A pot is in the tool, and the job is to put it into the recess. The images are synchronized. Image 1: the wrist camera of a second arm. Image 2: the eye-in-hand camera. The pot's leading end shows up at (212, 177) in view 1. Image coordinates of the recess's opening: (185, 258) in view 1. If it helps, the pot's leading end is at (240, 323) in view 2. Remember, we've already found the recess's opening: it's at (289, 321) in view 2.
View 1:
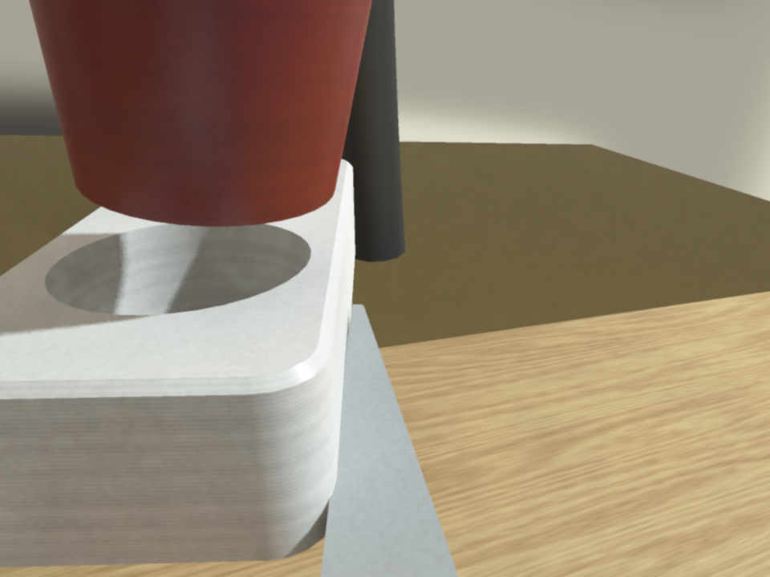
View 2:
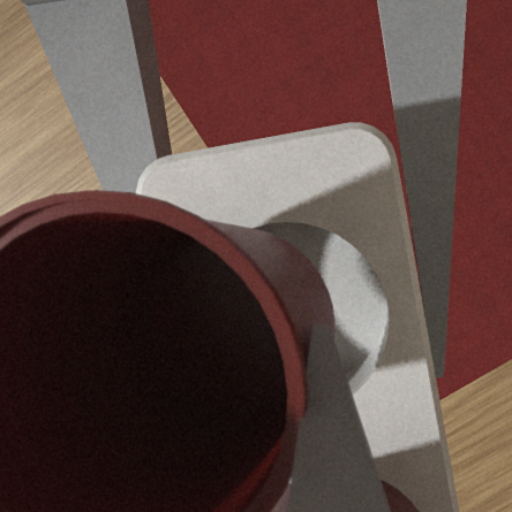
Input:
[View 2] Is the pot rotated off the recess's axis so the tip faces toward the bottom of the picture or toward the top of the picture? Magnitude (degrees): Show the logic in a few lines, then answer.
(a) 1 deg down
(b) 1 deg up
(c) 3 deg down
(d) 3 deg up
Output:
Tip at (240, 323)
50 mm back along its center line: (117, 389)
If it were straight, that would be at (173, 410)
The difference has a component of 20.5 px toward the top of the picture
At about 7.91 px/mm, that's 20.5 / 7.91 = 2.6 mm
Its rear end leans asin(2.6 / 50) = 3° that way, so its tip points toward the bottom of the picture
Answer: c

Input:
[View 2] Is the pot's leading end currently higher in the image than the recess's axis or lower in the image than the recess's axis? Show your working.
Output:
Tip at (240, 323), recess at (289, 321)
Gap along the axis ≈ 13.6 mm
Pushed straight in, it lands at (251, 308)
Its miss has a component of 12.8 px toward the top of the picture
Scale that way ≈ 5.01 px/mm
Offset = 12.8 / 5.01 = 2.6 mm
Answer: Higher

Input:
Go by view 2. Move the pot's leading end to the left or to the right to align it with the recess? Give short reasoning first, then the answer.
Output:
Tip at (240, 323), recess at (289, 321)
Gap along the axis ≈ 13.6 mm
Pushed straight in, it lands at (251, 308)
Its miss has a component of 37.6 px to the left
Scale that way ≈ 5.15 px/mm
Offset = 37.6 / 5.15 = 7.3 mm
Answer: Right

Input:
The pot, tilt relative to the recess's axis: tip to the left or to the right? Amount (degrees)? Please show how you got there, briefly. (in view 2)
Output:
Tip at (240, 323)
50 mm back along its center line: (117, 389)
If it were straight, that would be at (173, 410)
The difference has a component of 56.2 px to the left
At about 8.32 px/mm, that's 56.2 / 8.32 = 6.8 mm
Its rear end leans asin(6.8 / 50) = 8° that way, so its tip points to the right
Answer: 8 deg right

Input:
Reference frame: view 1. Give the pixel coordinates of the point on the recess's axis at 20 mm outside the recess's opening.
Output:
(165, 127)

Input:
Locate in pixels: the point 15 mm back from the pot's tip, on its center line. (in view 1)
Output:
(210, 65)

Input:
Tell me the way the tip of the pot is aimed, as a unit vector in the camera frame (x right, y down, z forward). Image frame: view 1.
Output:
[-0.12, 0.87, 0.47]

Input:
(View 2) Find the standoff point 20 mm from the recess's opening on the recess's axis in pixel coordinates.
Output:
(277, 345)

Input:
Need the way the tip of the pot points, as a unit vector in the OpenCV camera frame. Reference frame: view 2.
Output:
[0.11, -0.15, 0.98]

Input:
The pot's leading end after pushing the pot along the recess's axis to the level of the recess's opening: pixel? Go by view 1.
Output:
(223, 267)

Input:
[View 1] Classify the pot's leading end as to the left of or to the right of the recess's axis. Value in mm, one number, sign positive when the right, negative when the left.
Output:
5.3

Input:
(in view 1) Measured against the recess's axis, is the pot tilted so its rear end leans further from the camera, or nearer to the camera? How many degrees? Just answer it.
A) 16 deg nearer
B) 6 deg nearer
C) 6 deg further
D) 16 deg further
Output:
B

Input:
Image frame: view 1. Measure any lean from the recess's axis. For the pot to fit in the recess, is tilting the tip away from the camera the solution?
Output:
No
